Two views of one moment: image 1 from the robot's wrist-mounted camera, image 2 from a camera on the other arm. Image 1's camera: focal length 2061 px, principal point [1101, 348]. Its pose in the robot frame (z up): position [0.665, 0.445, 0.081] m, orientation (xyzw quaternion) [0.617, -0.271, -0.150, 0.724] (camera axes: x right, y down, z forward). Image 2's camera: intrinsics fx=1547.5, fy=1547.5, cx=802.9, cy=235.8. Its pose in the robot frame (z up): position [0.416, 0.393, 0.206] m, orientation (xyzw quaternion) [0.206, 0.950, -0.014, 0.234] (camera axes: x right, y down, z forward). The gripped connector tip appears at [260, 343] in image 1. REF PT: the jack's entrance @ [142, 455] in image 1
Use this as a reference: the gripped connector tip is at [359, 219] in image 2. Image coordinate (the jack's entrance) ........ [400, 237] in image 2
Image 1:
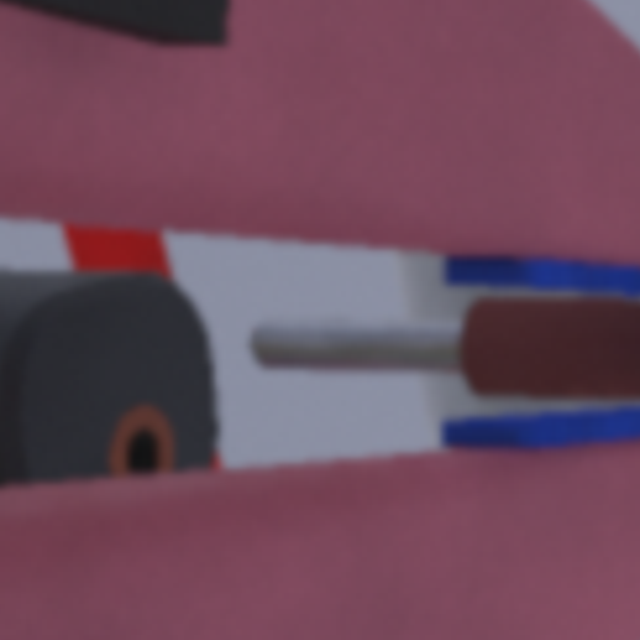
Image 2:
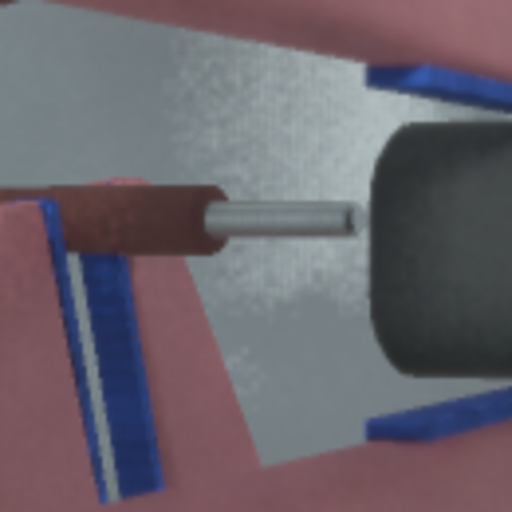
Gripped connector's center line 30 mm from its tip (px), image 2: [116, 220]
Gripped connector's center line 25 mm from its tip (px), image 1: [572, 348]
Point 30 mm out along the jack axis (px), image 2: [138, 237]
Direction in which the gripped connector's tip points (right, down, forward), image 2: [0.97, 0.00, -0.26]
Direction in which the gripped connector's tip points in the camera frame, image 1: [-0.99, -0.02, 0.17]
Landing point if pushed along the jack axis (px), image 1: [145, 341]
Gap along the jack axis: 9.6 mm
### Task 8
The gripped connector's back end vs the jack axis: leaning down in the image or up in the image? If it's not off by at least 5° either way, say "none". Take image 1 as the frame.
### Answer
none
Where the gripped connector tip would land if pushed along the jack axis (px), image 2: [443, 218]
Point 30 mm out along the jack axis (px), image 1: [511, 465]
